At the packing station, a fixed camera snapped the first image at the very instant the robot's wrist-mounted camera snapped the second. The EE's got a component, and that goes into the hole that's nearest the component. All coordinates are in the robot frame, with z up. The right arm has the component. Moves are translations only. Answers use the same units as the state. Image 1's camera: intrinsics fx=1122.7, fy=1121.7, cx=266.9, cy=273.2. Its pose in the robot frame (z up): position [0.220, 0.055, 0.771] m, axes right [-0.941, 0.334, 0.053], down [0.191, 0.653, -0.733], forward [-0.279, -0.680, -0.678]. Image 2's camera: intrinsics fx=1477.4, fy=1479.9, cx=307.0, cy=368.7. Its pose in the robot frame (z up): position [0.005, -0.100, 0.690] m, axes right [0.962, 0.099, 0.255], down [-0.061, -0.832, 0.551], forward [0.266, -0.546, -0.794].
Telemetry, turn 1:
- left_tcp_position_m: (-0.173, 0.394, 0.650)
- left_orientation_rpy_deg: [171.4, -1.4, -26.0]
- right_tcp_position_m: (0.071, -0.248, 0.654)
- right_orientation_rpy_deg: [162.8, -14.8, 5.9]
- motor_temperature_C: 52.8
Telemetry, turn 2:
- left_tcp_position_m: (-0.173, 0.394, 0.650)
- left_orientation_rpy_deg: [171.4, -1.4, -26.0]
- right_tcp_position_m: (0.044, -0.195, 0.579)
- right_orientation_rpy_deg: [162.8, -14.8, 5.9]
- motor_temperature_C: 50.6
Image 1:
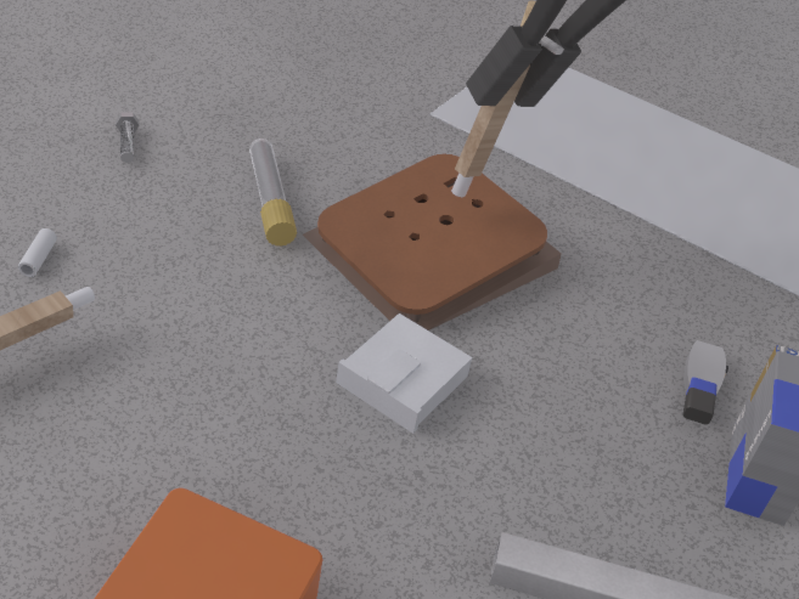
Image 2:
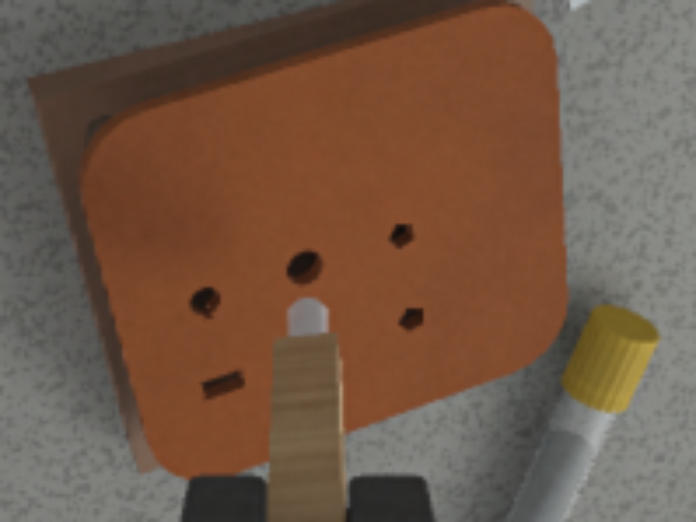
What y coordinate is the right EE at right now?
-0.195
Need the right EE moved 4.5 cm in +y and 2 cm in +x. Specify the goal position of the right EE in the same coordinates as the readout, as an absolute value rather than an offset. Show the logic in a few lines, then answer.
Now at (0.044, -0.195, 0.579)
Move by (0.020, 0.045, 0.000)
x: 0.044 + 0.020 = 0.064
y: -0.195 + 0.045 = -0.150
z: 0.579 + 0.000 = 0.579
Answer: (0.064, -0.150, 0.579)
